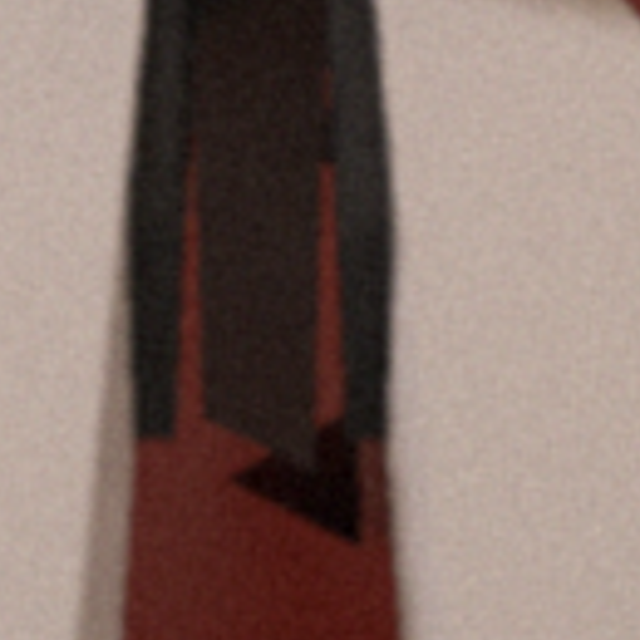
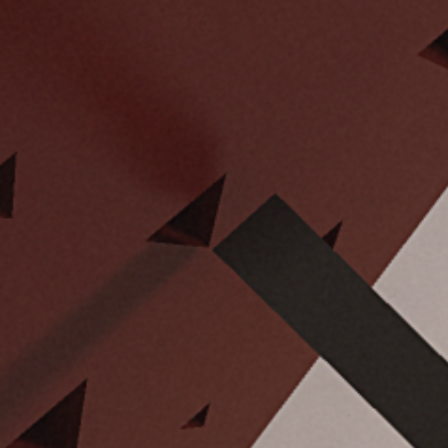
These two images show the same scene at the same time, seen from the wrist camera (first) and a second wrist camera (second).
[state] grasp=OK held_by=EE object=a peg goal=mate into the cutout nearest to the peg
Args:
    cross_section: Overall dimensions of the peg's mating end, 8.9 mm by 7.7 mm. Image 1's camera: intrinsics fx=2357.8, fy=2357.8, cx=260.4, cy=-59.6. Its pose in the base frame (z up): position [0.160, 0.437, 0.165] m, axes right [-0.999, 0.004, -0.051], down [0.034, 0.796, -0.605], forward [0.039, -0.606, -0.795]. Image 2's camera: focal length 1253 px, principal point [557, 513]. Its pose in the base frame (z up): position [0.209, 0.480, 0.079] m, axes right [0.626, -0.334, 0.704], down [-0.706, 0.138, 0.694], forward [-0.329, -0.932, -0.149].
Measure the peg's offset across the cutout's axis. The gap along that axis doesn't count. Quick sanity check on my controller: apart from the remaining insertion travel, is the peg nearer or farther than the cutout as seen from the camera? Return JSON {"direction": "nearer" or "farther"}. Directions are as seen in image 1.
{"direction": "farther"}
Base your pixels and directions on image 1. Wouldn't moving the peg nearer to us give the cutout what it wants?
Yes
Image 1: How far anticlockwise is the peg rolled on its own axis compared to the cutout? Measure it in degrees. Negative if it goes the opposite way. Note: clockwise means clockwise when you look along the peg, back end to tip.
0
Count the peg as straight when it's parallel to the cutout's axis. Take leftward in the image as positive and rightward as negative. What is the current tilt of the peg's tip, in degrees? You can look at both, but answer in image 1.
4°
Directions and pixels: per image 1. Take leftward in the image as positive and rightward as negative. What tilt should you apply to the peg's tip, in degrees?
-4°
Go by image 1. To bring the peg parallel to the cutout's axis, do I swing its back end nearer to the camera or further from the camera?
Nearer
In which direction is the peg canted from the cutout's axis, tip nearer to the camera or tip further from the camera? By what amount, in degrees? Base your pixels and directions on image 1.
Nearer, 8°
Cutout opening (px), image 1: [314, 476]
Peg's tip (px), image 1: [276, 418]
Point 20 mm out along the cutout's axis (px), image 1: [304, 341]
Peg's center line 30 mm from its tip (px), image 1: [278, 128]
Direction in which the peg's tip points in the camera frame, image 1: [0.00, 0.72, 0.69]
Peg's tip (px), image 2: [246, 229]
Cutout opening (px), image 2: [193, 220]
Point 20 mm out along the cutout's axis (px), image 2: [323, 350]
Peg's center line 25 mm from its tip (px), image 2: [417, 397]
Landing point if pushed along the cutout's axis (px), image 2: [220, 204]
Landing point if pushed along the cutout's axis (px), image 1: [278, 443]
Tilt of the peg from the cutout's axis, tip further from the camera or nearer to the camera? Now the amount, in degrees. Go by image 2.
Nearer, 9°
